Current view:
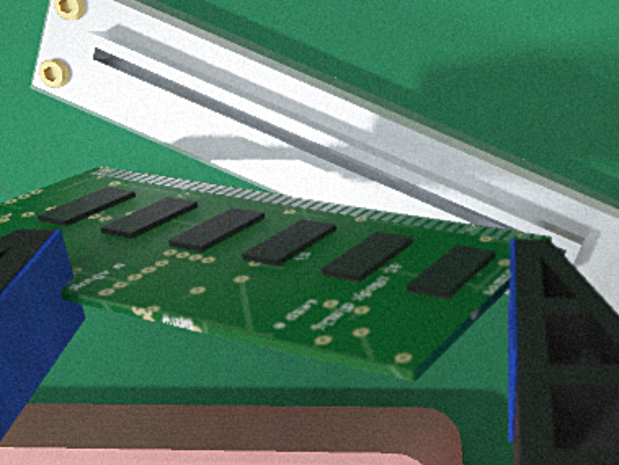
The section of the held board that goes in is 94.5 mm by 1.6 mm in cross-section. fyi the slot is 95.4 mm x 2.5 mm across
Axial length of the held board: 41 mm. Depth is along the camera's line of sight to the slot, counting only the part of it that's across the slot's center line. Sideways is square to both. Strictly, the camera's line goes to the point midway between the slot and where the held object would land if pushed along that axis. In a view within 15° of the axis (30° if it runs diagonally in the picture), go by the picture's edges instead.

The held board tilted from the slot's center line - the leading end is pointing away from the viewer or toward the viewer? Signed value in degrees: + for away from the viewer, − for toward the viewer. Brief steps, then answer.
Leading end at (302, 201)
30 mm back along its center line: (170, 273)
If it were straight, that would be at (215, 245)
The difference has a component of 59.0 px away from the viewer
At about 6.28 px/mm, that's 59.0 / 6.28 = 9.4 mm
Its tail end leans asin(9.4 / 30) = 18° that way, so its leading end points toward the viewer
Answer: -18
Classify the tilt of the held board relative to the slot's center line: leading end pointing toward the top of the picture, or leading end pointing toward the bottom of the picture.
up
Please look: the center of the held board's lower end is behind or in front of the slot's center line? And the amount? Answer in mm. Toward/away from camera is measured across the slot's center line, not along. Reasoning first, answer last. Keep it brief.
Leading end at (302, 201), slot at (329, 154)
Gap along the axis ≈ 12.7 mm
Pushed straight in, it lands at (330, 187)
Its miss has a component of 13.8 px away from the viewer
Scale that way ≈ 4.99 px/mm
Offset = 13.8 / 4.99 = 2.8 mm
Answer: behind, 2.8 mm
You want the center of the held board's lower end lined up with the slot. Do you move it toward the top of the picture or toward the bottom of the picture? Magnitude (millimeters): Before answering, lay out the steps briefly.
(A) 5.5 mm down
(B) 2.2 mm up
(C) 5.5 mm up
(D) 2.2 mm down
Leading end at (302, 201), slot at (329, 154)
Gap along the axis ≈ 12.7 mm
Pushed straight in, it lands at (330, 187)
Its miss has a component of 30.1 px toward the bottom of the picture
Scale that way ≈ 5.45 px/mm
Offset = 30.1 / 5.45 = 5.5 mm
Answer: C
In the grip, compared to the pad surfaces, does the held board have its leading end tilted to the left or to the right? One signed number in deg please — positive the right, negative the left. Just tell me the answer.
+26
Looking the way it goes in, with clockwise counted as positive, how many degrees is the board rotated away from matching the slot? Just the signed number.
-21
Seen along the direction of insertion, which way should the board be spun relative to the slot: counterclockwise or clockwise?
It should be spun clockwise.
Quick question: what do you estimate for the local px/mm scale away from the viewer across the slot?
5.0
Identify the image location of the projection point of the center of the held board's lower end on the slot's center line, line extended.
(300, 166)
